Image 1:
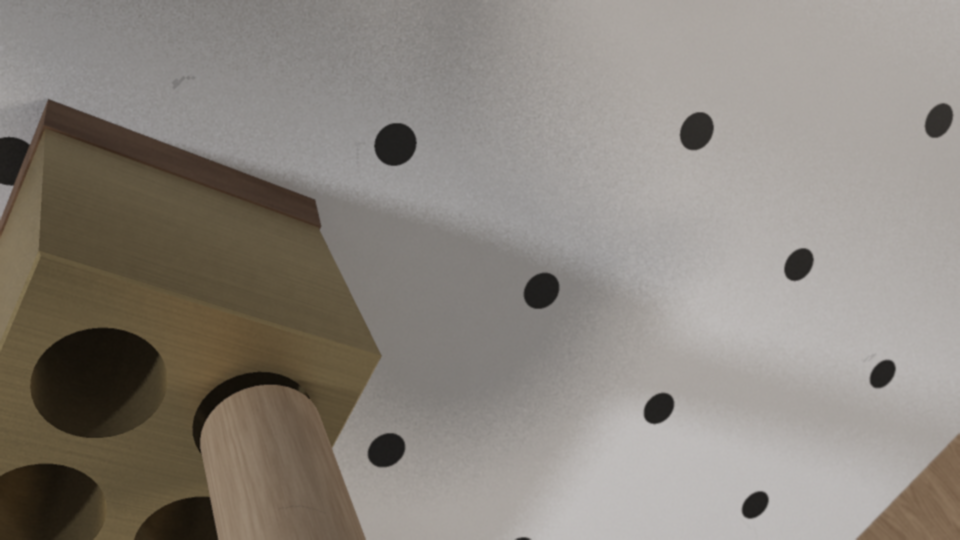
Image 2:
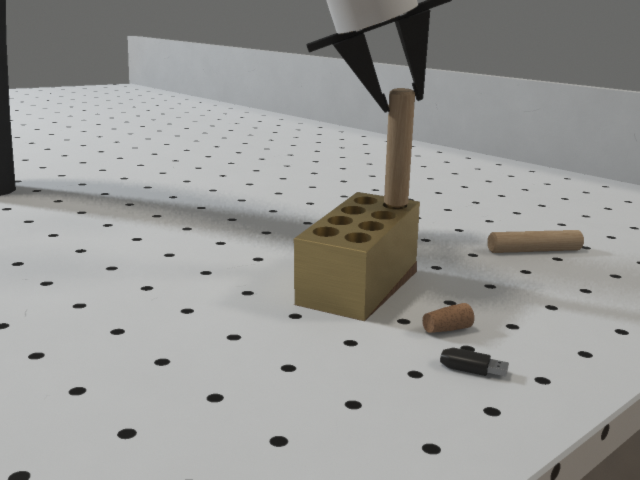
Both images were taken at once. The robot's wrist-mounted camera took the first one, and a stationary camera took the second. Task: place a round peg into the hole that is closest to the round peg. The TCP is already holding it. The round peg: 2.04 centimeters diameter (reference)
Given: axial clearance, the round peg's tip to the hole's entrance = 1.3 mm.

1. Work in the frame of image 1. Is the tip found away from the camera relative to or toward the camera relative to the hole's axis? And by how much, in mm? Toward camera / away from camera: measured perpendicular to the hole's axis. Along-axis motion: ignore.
Away, 0.6 mm

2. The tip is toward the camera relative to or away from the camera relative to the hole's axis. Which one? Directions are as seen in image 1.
Away
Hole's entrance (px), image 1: (254, 423)
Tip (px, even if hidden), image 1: (260, 429)
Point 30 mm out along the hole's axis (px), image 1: (284, 537)
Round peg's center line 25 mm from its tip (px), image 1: (287, 523)
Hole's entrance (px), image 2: (394, 205)
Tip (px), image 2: (396, 203)
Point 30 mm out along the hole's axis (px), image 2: (396, 170)
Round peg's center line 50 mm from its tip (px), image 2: (399, 146)
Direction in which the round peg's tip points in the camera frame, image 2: [-0.01, 0.92, 0.39]
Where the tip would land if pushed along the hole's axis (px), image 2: (395, 205)
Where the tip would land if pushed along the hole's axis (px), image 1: (259, 425)
